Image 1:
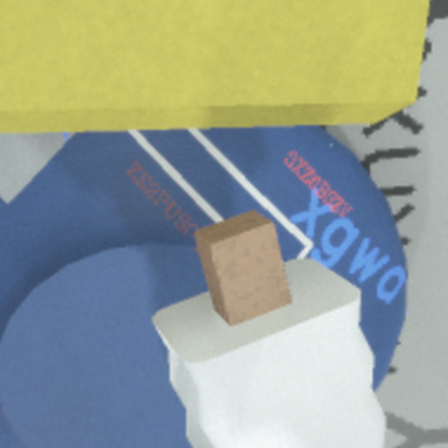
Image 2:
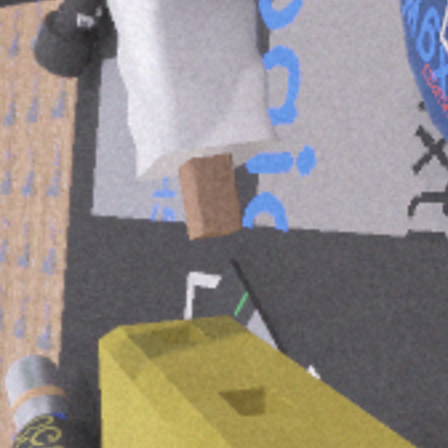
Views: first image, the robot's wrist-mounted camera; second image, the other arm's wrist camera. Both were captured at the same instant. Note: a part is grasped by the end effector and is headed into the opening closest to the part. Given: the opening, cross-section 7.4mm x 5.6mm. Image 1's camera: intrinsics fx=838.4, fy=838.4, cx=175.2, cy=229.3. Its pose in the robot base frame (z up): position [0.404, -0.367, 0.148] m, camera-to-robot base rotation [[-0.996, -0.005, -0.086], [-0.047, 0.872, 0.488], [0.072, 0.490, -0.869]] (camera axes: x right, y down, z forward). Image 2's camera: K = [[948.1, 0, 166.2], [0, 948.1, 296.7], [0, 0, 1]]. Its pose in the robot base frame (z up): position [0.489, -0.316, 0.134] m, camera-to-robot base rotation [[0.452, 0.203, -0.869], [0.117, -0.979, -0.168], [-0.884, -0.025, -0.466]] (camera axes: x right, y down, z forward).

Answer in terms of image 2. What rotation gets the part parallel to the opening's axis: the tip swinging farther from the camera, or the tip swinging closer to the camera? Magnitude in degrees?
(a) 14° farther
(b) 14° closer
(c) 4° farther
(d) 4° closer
a

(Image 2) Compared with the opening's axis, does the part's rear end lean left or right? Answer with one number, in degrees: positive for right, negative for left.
-8

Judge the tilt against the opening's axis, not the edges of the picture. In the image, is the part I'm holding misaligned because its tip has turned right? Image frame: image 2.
Yes
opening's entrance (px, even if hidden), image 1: [276, 109]
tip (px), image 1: [232, 226]
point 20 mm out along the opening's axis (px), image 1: [260, 310]
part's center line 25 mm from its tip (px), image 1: [284, 433]
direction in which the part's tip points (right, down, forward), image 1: [-0.25, -0.90, -0.34]
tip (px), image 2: [215, 234]
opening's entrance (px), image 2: [180, 334]
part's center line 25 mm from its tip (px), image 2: [182, 30]
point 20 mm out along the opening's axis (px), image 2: [177, 173]
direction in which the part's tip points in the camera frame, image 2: [0.16, 0.99, -0.01]
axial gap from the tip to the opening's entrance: 12.6 mm
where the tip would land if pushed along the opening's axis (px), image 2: [217, 335]
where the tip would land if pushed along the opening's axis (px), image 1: [240, 100]

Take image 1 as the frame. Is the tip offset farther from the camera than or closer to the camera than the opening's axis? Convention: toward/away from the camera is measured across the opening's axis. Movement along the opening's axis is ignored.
farther

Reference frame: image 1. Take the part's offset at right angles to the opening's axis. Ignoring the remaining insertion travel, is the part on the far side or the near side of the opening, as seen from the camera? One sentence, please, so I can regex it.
It is on the far side.

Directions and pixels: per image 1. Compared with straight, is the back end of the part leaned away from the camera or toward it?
Away from the camera

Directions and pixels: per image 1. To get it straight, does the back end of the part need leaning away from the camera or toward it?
Toward the camera
